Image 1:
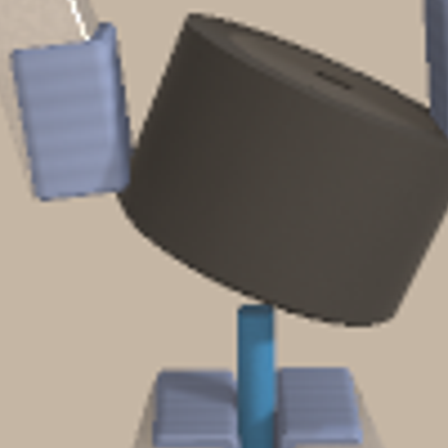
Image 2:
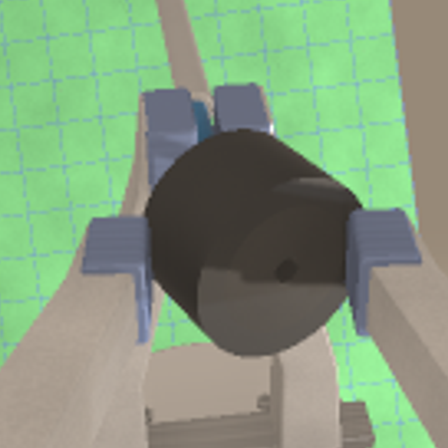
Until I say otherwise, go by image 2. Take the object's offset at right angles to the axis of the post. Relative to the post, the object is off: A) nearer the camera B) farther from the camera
B
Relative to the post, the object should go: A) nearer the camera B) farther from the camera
A
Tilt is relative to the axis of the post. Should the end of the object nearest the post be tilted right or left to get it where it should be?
right
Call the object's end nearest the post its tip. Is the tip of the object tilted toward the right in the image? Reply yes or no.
no
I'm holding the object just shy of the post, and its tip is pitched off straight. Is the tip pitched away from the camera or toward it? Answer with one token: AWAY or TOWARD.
TOWARD
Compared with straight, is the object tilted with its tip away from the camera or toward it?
It's tilted with its tip toward the camera.
